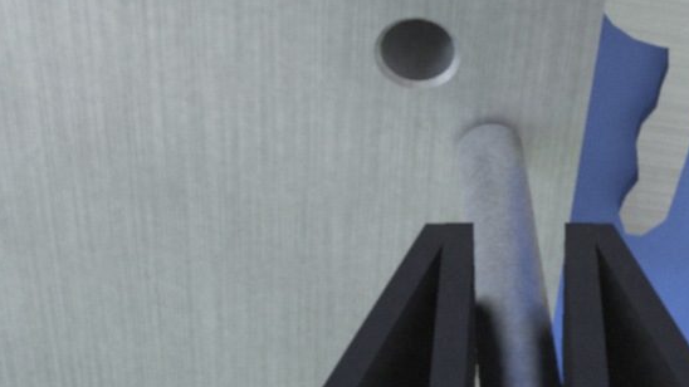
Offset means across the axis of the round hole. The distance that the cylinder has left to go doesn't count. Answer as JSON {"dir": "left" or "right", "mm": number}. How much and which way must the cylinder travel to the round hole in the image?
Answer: {"dir": "left", "mm": 6.3}
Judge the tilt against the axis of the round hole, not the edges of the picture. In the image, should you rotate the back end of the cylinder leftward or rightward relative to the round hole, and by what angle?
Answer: Leftward, 5°
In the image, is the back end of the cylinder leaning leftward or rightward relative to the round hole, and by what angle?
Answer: Rightward, 5°
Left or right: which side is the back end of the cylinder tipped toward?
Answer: Right
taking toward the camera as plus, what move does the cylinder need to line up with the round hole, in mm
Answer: +8.9 mm
